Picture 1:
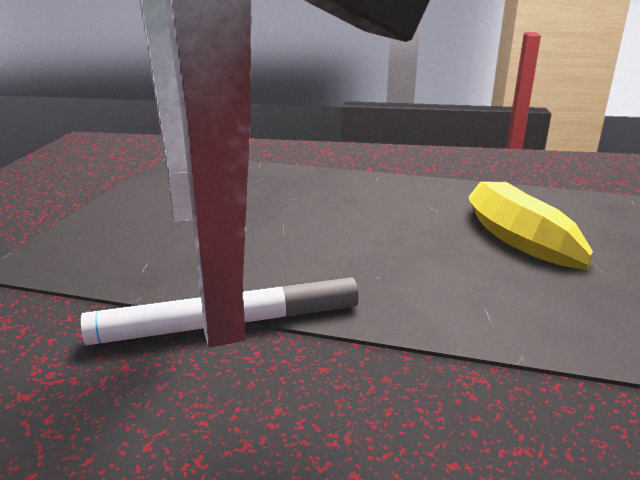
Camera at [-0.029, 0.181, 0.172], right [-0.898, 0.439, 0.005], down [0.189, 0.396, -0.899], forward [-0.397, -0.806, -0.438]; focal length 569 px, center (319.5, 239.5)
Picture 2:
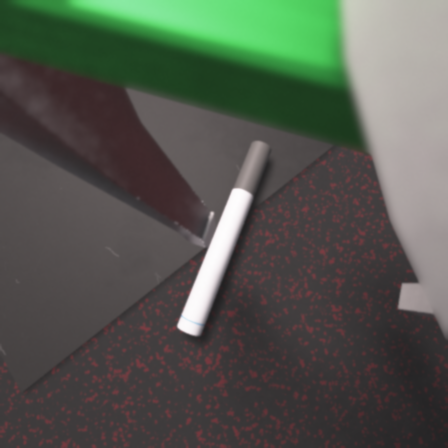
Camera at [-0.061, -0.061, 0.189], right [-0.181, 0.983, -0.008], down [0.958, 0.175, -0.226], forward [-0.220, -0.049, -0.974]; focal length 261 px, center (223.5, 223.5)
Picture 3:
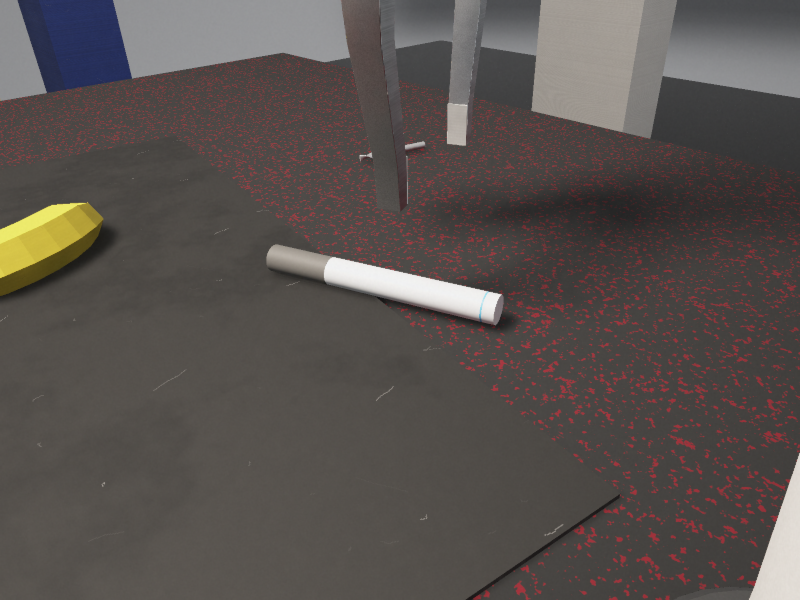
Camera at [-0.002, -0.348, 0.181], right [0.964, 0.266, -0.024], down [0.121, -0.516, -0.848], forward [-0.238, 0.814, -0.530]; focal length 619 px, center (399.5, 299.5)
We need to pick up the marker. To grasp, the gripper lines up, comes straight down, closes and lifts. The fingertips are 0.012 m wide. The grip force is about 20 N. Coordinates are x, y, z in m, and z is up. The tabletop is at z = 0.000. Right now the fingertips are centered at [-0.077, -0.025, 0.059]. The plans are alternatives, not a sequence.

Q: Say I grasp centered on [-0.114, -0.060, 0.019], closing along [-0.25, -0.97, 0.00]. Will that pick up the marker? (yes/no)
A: no

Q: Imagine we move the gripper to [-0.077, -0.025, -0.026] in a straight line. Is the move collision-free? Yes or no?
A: No

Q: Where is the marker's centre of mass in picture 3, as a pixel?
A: [377, 281]
